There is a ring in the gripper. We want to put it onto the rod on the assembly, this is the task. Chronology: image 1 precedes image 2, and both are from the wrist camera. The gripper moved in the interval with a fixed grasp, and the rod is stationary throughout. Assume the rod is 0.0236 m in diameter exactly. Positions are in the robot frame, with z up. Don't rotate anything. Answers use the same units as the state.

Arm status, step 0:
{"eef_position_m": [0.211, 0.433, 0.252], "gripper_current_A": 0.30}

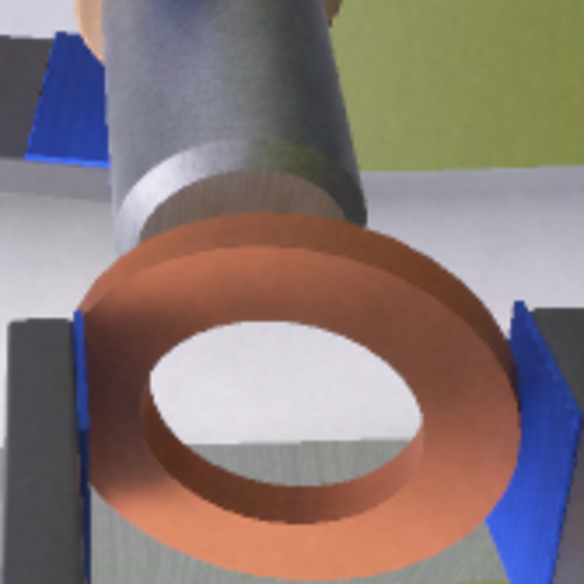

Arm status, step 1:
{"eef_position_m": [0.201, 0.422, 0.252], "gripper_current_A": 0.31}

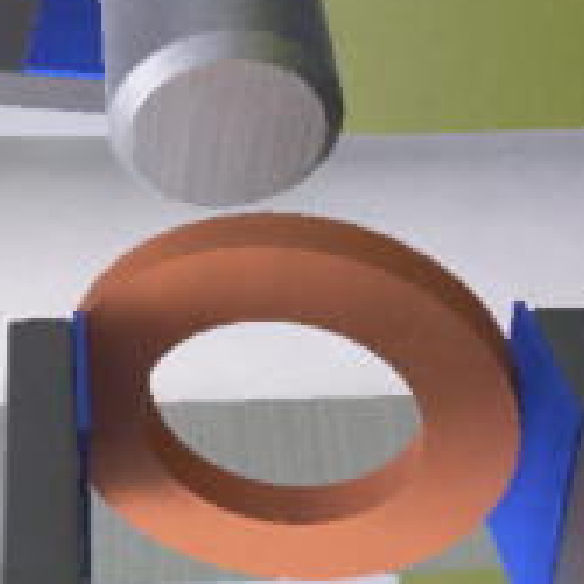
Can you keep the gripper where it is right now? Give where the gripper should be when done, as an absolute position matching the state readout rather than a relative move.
[0.201, 0.422, 0.252]
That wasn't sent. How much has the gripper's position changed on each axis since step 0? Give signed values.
[-0.010, -0.011, 0.000]
